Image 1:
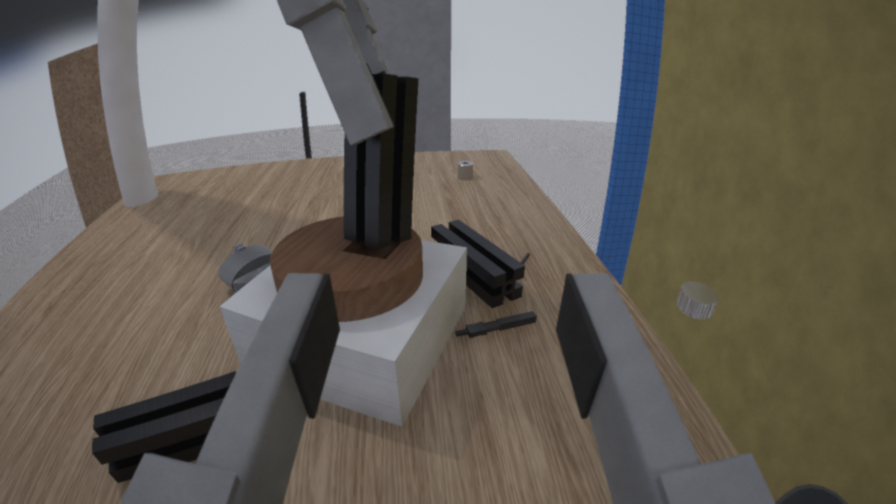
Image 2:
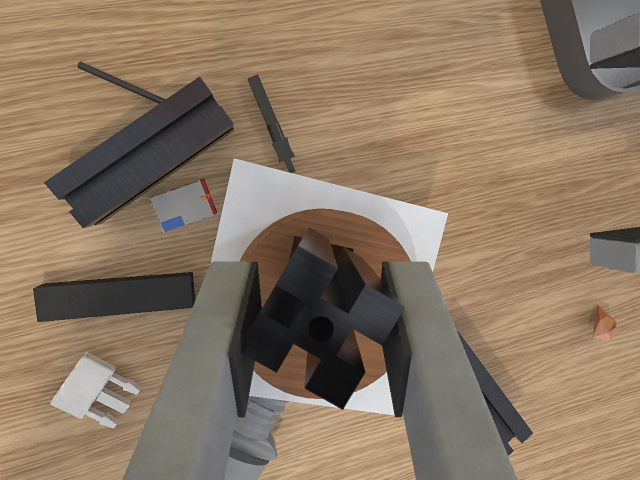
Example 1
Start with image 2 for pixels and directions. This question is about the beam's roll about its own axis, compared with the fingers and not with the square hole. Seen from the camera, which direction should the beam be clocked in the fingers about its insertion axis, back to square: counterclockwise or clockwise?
counterclockwise
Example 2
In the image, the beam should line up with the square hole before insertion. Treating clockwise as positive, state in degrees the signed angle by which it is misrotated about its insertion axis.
+17°
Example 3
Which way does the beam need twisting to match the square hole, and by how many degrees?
Counterclockwise, 17°
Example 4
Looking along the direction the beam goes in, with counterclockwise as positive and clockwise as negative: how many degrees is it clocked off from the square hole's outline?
-17°
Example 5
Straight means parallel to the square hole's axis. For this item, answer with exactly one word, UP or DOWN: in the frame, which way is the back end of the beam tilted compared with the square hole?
UP
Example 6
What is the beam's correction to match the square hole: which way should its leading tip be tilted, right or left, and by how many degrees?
Left, 11 degrees
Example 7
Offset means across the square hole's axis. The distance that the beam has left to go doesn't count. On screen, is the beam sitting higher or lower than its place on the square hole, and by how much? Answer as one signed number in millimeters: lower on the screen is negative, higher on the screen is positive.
+2 mm
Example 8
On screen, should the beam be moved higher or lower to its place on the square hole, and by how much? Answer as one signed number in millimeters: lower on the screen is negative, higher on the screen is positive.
-2 mm
